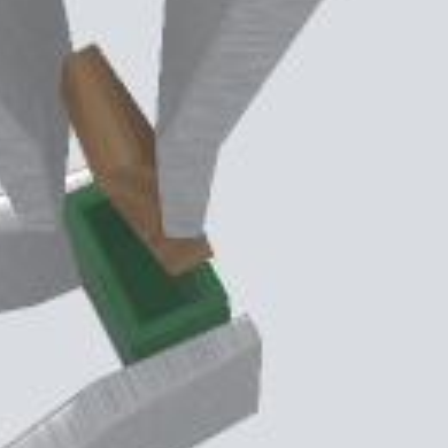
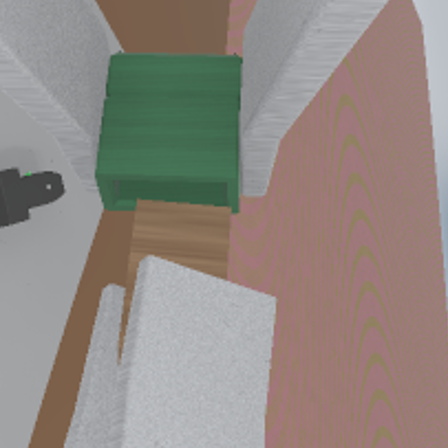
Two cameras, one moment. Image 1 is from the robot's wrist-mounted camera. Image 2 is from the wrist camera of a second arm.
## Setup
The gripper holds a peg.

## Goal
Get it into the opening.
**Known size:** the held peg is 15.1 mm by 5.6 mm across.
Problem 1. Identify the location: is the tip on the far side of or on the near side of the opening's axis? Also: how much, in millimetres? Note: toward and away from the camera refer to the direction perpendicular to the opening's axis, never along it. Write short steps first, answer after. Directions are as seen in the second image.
The second image: tip at (183, 214), opening at (168, 194)
The first image: tip at (171, 213), opening at (141, 248)
Let g be the gap along the axis, d the offset away from the second image's camera, and s the offset to the right in the second image
s ≈ 2.6 mm
In the second image it looks 3.0 mm out along the axis: 0.89 g + 0.45 d = 3.0
In the first image it looks 4.3 mm across the axis (right is positive): 0.99 d - 0.14 s = 4.3
Solving: g = 1.0 mm, d = 4.7 mm
Answer: 4.7 mm to the far side
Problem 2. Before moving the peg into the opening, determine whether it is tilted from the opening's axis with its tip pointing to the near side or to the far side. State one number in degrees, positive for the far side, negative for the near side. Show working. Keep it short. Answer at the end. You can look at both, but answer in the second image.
Tip at (183, 214)
10 mm back along its center line: (178, 263)
If it were straight, that would be at (179, 270)
The difference has a component of 5.5 px to the near side
At about 2.47 px/mm, that's 5.5 / 2.47 = 2.2 mm
Its rear end leans asin(2.2 / 10) = 13° that way, so its tip points to the far side
Answer: 13
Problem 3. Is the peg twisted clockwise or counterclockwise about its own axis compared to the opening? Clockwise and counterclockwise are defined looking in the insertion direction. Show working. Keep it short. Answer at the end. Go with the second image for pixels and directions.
Across its tip, its midline runs from (137, 210) to (230, 218)
Matched to the opening, that would run from (137, 212) to (230, 215)
So it's rolled about 5° clockwise
Answer: clockwise
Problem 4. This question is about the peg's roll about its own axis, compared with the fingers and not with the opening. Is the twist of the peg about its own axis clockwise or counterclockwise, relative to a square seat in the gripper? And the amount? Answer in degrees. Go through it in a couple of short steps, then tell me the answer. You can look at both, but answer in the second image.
Across its tip, its midline runs from (137, 210) to (230, 218)
Square in the fingers, that would run from (141, 198) to (224, 229)
So it's rolled about 24° counterclockwise
Answer: 24 deg counterclockwise
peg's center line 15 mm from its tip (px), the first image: (131, 160)
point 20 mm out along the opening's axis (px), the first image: (122, 159)
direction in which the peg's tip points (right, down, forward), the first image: [0.23, 0.37, 0.90]
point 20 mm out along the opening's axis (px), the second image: (159, 313)
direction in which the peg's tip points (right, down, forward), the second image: [0.01, -0.76, 0.65]
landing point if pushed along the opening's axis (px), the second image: (183, 208)
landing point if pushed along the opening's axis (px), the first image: (171, 217)
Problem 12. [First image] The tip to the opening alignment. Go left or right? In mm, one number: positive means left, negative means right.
4.2
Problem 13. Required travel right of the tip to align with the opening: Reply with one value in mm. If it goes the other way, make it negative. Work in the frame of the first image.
-4.2
